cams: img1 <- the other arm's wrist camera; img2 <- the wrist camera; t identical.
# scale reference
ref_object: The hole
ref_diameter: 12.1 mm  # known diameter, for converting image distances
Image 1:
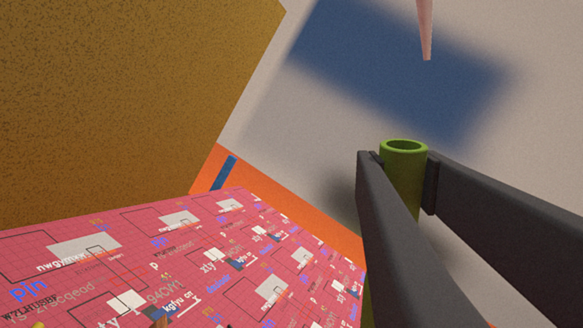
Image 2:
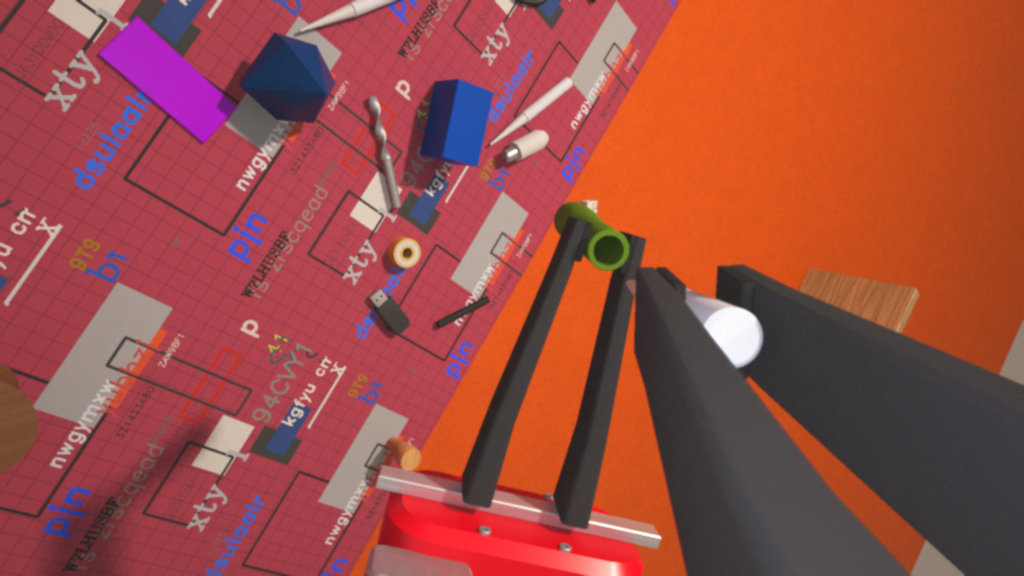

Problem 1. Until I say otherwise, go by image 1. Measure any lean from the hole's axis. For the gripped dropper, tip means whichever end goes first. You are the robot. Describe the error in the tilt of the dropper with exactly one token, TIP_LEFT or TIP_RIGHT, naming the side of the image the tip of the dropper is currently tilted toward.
TIP_RIGHT
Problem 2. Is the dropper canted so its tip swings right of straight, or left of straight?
Right
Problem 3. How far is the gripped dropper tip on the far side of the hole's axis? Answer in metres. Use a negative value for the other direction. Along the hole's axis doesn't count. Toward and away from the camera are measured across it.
-0.0045
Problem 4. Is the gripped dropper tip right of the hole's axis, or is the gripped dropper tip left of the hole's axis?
Right
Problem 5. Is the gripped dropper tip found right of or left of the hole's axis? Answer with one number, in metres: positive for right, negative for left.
0.0042
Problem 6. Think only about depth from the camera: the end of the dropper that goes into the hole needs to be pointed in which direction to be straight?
Away from the camera
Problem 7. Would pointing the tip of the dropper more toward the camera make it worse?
Yes
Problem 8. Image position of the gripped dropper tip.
(427, 60)
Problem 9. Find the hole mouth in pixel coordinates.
(403, 144)
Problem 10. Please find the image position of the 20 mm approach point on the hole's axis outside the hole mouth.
(409, 87)
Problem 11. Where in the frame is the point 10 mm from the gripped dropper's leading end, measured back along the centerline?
(425, 26)
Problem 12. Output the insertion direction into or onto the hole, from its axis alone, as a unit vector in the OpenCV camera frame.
[0.00, 0.94, 0.34]
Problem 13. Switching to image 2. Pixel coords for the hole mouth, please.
(608, 250)
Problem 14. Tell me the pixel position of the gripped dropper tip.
(628, 283)
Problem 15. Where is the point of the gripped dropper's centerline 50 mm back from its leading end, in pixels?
(659, 299)
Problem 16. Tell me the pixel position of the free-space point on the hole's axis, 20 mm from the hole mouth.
(620, 260)
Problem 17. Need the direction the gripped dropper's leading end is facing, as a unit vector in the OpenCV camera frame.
[0.02, -0.09, 1.00]
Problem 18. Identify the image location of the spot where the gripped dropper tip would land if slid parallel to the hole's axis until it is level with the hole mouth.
(610, 266)
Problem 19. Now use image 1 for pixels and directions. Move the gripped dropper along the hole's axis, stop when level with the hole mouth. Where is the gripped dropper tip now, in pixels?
(416, 149)
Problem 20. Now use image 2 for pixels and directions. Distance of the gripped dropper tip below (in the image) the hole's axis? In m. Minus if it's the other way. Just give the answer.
0.0061
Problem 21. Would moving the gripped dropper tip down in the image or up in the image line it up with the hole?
Up
